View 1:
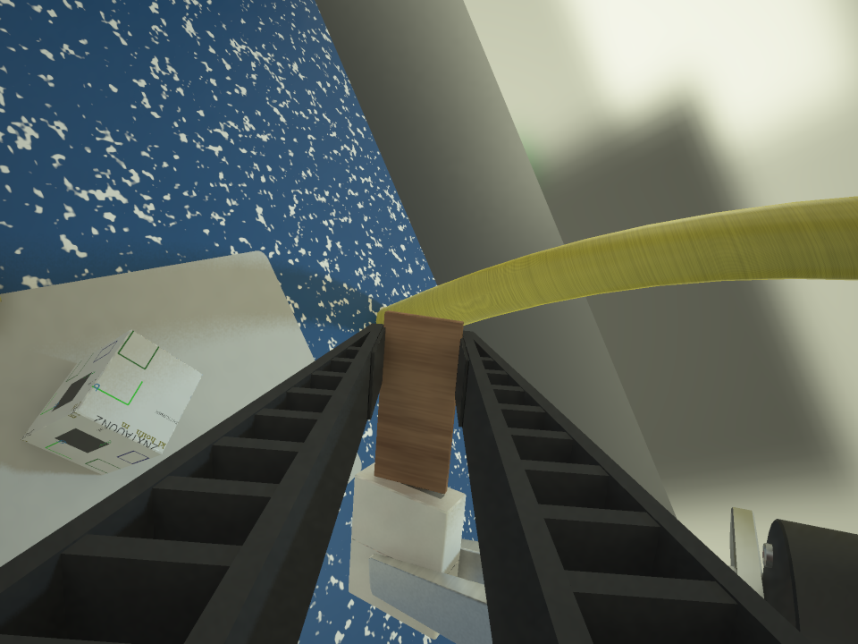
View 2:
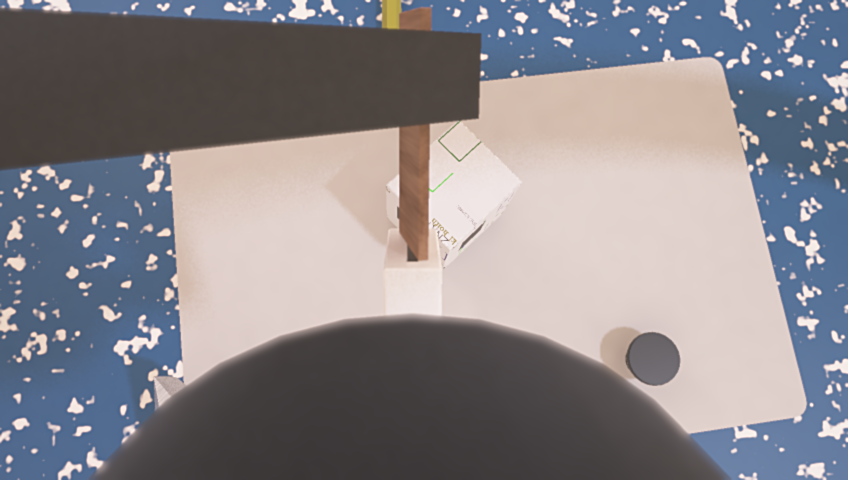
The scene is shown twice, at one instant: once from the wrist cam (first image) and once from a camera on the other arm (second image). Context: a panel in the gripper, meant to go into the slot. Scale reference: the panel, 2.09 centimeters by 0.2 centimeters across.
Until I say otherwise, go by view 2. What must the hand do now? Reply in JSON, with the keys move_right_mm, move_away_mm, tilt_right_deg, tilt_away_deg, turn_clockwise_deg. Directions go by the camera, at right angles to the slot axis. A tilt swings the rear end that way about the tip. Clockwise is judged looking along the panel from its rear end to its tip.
{"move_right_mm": 0.0, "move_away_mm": 0.2, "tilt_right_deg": 0, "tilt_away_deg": 0, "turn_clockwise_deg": 12}
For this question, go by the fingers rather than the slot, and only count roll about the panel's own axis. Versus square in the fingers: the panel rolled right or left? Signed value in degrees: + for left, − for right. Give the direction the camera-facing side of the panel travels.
18
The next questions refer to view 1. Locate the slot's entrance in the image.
[409, 483]
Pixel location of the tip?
[409, 483]
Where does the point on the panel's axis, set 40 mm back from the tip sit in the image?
[421, 343]
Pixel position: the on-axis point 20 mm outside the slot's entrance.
[414, 415]
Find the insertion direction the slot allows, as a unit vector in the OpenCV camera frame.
[-0.08, 0.98, 0.20]
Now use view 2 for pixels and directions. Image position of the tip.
[412, 246]
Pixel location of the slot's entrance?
[412, 246]
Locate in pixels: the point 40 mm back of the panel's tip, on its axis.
[413, 48]
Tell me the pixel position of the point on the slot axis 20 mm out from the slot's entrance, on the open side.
[413, 152]
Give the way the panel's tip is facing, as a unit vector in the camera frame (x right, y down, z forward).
[-0.01, 0.96, 0.28]
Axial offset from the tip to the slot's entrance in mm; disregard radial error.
0.2 mm
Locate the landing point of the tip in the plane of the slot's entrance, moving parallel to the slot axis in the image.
[412, 246]
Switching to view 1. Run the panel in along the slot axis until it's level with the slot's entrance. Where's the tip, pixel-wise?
[409, 484]
